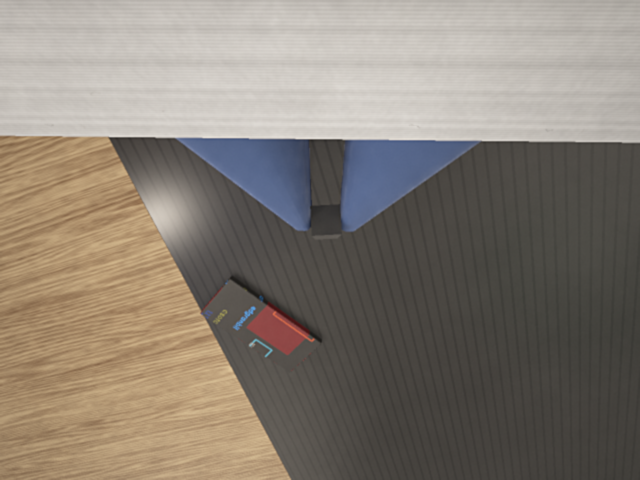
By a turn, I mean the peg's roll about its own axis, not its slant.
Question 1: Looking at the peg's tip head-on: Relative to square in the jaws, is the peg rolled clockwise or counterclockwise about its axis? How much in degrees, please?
4.0° clockwise
